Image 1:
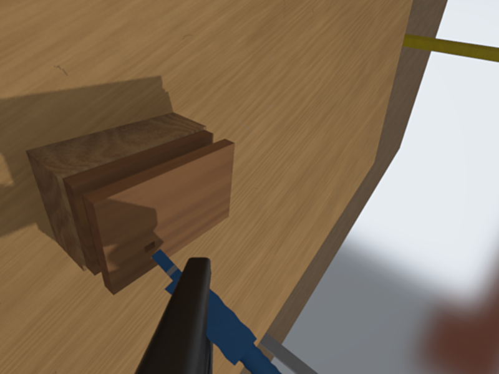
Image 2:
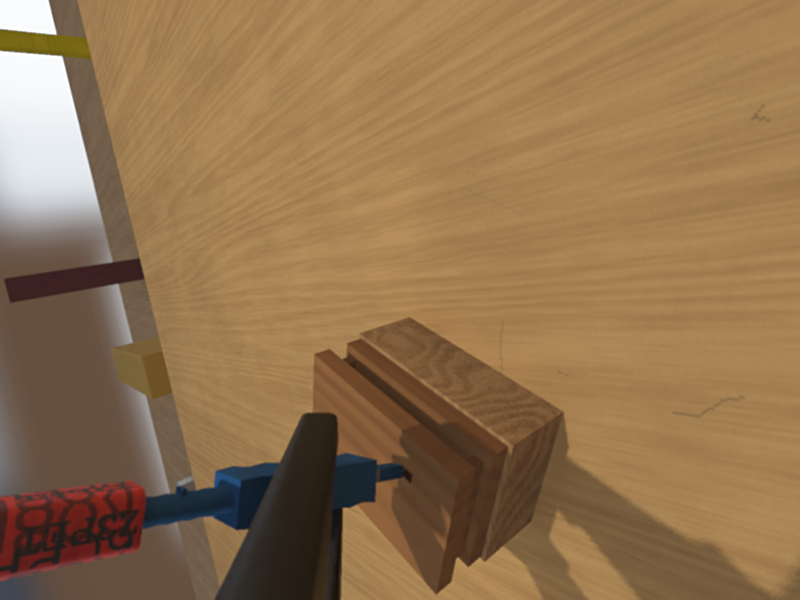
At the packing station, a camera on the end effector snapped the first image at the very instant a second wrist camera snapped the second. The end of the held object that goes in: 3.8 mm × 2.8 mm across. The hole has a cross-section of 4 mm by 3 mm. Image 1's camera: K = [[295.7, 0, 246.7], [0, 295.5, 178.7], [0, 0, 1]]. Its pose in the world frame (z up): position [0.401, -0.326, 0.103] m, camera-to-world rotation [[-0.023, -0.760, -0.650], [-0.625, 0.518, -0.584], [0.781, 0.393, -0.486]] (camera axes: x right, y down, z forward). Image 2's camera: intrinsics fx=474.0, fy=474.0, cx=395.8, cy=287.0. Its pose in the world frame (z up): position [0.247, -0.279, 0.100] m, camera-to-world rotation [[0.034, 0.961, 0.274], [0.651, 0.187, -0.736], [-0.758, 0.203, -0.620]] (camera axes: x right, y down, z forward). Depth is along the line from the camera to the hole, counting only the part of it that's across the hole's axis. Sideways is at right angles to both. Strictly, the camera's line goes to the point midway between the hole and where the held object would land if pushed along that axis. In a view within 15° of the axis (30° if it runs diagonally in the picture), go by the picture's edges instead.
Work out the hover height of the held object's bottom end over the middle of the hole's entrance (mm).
2.3
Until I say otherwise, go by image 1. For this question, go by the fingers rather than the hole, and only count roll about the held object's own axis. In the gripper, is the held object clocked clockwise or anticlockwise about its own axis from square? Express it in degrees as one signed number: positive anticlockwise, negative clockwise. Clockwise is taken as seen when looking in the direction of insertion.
28
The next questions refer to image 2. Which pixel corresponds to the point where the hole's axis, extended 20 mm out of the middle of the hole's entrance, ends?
(334, 516)
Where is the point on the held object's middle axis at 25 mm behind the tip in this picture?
(307, 485)
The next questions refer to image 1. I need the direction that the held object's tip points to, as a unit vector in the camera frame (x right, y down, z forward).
[-0.72, -0.65, 0.24]
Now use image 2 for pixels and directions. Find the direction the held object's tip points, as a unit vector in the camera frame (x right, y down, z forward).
[0.70, 0.15, 0.69]
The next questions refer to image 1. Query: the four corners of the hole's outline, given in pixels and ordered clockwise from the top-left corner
(144, 246), (154, 240), (155, 247), (145, 253)
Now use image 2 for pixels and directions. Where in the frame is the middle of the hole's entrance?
(406, 474)
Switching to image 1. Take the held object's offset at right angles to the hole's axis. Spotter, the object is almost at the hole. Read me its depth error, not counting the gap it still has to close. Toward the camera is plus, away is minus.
-2.1 mm
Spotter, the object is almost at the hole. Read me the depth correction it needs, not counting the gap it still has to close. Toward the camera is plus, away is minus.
+2.1 mm
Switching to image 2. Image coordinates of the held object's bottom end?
(397, 470)
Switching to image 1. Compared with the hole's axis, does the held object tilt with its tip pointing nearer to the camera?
Yes
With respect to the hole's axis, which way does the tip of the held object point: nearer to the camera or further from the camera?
Nearer
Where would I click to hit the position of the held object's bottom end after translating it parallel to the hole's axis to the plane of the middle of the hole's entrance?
(152, 249)
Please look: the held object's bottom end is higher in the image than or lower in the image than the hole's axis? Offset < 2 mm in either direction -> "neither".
neither
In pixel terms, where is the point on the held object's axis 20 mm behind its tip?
(196, 297)
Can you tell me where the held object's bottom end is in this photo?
(156, 253)
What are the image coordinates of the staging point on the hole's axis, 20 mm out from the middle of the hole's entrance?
(190, 280)
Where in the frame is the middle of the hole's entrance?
(149, 247)
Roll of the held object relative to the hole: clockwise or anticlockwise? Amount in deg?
27 degrees anticlockwise
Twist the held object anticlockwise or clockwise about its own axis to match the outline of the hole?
Clockwise
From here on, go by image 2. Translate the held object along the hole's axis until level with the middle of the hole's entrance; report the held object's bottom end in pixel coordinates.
(404, 465)
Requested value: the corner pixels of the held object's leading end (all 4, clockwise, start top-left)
(391, 462), (403, 465), (403, 477), (391, 474)
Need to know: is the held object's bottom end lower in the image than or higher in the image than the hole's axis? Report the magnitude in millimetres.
1.7 mm higher
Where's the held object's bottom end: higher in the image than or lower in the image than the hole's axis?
Higher
